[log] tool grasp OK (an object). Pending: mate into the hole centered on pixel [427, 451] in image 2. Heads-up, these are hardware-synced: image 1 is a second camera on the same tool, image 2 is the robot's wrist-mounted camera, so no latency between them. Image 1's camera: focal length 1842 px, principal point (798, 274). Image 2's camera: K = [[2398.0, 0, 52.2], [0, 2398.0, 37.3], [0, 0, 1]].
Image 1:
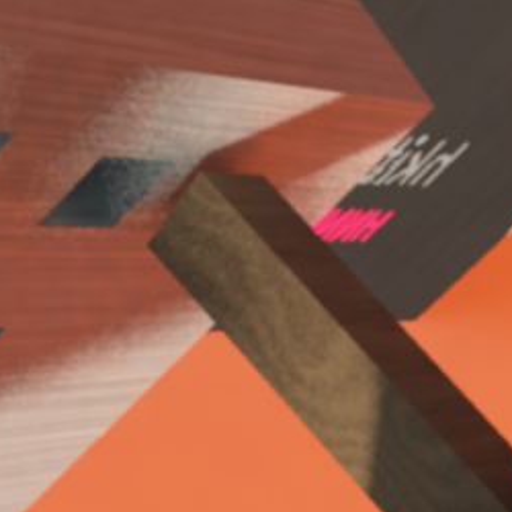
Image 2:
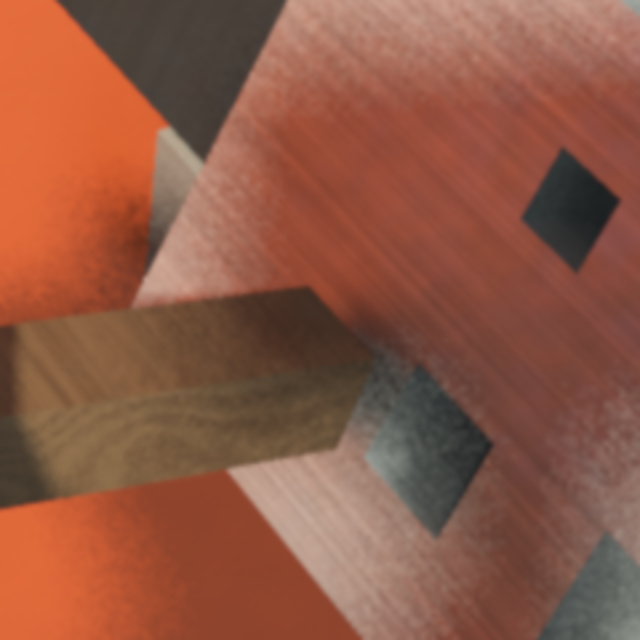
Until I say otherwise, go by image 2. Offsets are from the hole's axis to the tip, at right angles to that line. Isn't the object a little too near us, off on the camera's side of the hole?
No
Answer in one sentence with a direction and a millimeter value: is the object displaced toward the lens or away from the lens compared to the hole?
It is displaced 7.9 mm away from the lens.
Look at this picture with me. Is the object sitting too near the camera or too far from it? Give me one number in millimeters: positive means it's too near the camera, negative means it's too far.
-7.9 mm
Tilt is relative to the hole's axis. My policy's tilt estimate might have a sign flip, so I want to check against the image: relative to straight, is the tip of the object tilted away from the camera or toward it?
The tip is tilted toward the camera.
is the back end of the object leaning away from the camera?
yes
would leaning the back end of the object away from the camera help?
no
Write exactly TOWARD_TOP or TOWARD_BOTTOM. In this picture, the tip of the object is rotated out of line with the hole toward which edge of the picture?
TOWARD_TOP
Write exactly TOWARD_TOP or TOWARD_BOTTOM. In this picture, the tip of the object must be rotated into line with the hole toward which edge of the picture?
TOWARD_BOTTOM
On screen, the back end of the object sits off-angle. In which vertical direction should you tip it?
Up
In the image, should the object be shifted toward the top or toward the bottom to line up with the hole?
Toward the bottom
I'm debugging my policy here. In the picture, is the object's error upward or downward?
Upward
